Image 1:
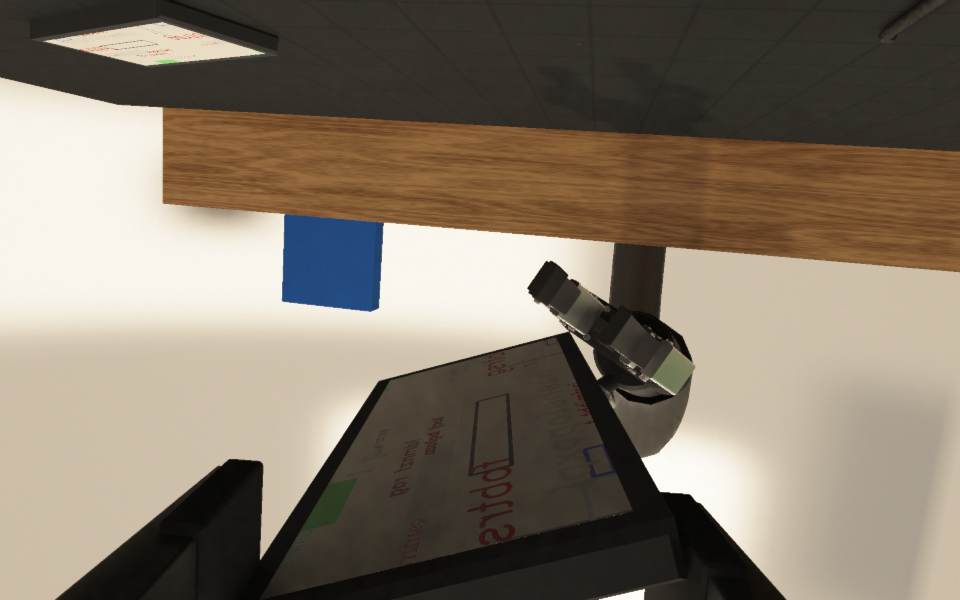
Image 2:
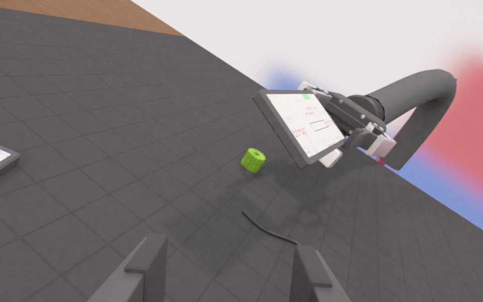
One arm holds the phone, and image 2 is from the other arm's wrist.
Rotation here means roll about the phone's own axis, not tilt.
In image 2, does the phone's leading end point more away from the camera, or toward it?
toward
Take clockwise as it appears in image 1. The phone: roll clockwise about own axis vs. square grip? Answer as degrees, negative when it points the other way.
-20
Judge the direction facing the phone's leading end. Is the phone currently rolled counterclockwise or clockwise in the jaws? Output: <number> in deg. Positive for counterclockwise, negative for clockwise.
-20
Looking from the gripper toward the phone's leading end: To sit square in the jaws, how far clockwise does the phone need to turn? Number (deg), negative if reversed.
+20
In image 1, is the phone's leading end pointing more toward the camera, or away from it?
away
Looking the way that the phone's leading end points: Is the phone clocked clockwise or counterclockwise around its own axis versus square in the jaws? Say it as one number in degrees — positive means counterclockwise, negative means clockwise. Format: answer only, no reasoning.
+20
